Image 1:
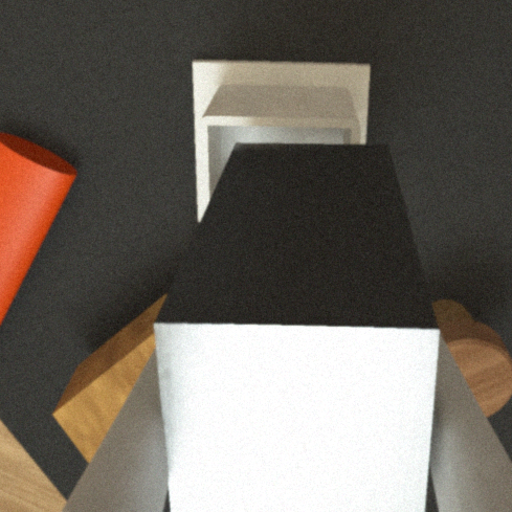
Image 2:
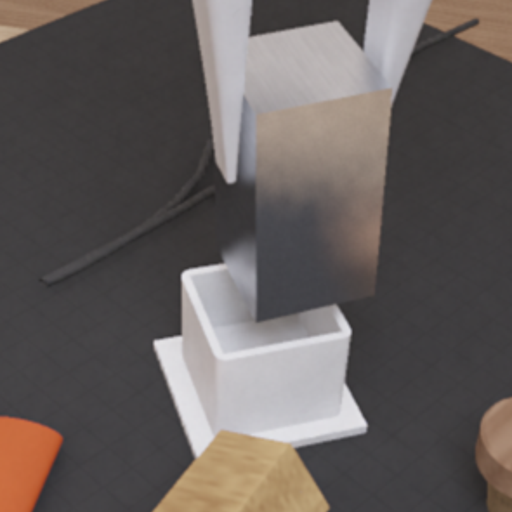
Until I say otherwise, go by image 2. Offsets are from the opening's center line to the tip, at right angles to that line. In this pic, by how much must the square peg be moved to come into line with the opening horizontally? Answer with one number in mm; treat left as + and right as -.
+8 mm

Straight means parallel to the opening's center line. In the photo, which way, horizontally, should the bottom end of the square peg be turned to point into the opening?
Left

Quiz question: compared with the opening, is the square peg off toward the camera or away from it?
Away from it

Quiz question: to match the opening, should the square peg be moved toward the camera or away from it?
Toward it

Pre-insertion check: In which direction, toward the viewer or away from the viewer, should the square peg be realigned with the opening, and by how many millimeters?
Toward the viewer, 3 mm
